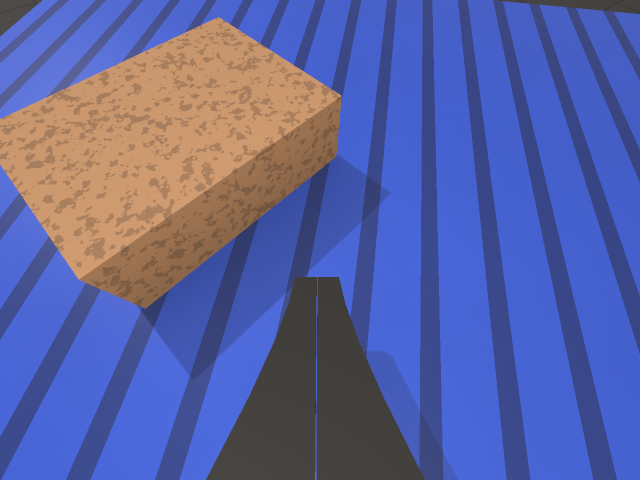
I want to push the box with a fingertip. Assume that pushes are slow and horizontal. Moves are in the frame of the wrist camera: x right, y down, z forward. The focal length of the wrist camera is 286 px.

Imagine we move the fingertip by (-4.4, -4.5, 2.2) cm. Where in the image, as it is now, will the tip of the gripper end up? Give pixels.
(204, 165)

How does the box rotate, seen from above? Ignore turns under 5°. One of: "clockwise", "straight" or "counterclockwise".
straight
